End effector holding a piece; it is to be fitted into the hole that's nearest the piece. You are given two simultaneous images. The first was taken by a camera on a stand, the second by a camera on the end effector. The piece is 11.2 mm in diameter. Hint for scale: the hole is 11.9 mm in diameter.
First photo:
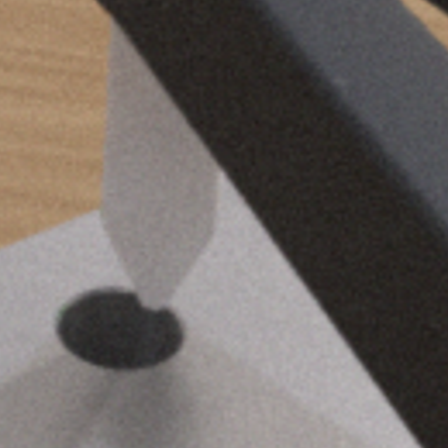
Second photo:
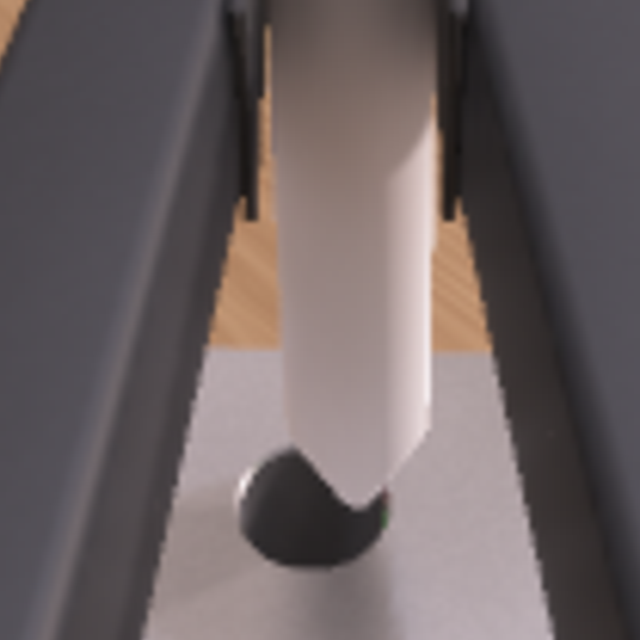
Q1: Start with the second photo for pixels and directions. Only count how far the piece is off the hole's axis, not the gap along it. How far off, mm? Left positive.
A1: -4 mm
